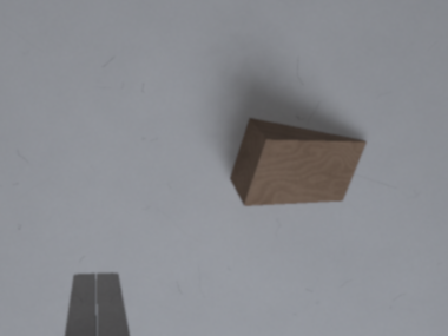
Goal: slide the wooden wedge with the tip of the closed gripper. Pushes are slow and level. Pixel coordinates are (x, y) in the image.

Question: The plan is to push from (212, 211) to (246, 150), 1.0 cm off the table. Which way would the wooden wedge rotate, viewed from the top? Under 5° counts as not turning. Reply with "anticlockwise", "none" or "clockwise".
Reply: clockwise
